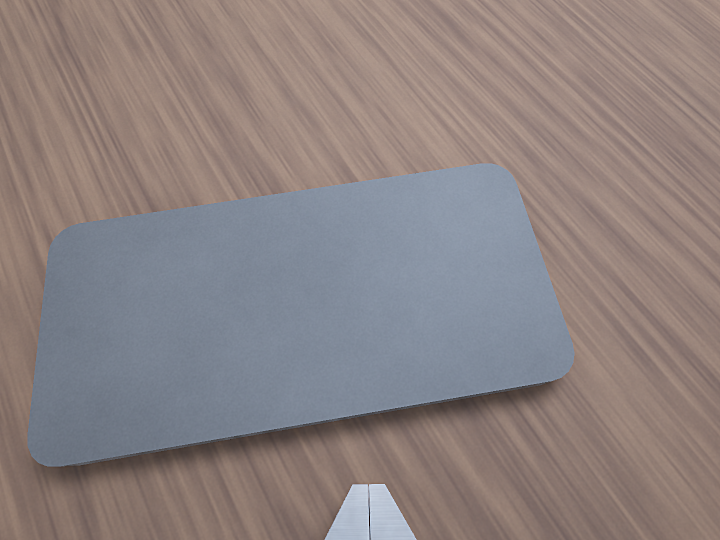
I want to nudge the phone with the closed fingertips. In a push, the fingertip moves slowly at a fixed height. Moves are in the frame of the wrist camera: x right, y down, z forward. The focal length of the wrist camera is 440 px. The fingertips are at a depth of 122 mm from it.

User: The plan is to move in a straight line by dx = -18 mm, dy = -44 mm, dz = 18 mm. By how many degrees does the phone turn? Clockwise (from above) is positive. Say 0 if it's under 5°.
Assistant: 0

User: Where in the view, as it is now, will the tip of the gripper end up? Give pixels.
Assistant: [310, 327]

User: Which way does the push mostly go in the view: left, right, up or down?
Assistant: up

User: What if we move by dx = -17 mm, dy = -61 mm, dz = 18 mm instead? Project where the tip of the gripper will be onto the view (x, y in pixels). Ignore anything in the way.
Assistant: [315, 276]

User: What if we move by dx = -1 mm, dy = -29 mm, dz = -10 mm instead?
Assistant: [367, 403]

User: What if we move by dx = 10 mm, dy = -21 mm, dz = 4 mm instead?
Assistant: [405, 416]
